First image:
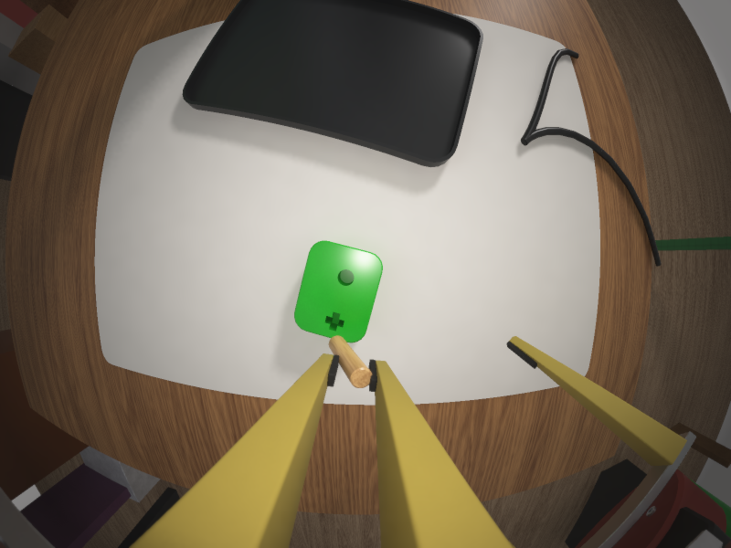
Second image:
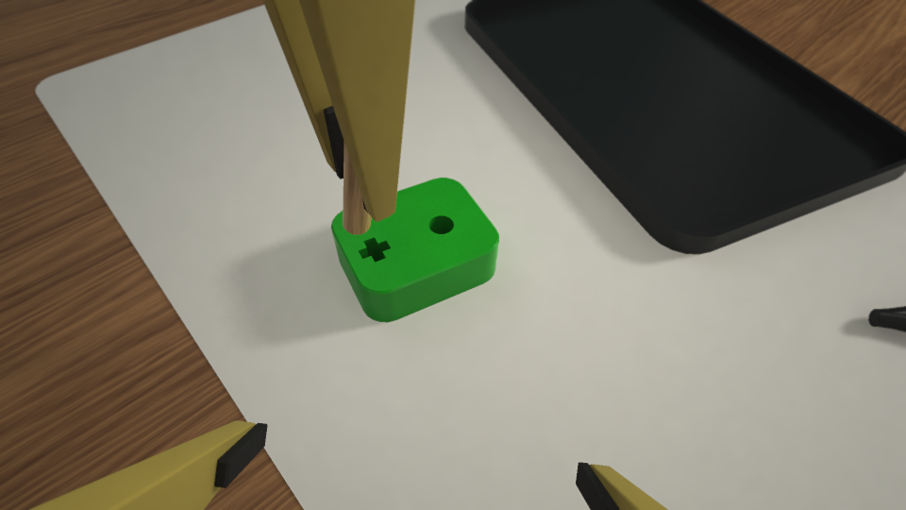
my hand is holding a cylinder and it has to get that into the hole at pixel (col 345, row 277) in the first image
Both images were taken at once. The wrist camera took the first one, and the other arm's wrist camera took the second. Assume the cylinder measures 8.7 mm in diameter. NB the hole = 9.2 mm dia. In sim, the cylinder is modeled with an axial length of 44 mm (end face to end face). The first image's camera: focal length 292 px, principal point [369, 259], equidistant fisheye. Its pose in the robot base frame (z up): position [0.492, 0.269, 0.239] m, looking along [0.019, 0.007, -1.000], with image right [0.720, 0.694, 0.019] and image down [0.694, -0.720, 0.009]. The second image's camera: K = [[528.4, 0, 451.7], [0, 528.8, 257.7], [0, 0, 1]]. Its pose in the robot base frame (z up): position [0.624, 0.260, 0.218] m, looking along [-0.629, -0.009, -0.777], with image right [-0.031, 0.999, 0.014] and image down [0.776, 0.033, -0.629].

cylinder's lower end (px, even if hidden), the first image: [336, 343]
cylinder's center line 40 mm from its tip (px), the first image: [359, 374]
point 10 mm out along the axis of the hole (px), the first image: [344, 279]
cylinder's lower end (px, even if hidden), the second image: [356, 223]
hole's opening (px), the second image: [441, 224]
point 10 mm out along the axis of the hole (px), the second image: [441, 205]
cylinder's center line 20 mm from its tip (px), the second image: [359, 189]
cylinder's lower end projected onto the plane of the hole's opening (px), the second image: [364, 264]
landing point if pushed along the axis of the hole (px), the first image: [340, 333]
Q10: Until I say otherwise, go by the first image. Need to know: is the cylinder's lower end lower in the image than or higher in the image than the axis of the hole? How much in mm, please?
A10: lower, 32.1 mm
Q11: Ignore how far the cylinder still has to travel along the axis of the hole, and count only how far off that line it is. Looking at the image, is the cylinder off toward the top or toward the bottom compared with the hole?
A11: It's off toward the bottom of the image.
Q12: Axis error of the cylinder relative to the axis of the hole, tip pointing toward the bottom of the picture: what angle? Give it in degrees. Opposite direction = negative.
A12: -1.5
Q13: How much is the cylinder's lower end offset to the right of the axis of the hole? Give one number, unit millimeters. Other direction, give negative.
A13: -3.6
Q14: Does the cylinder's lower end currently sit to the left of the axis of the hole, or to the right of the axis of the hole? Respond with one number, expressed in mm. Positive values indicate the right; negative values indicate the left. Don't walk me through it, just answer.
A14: -3.6
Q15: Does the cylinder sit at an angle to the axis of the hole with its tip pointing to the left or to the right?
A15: left
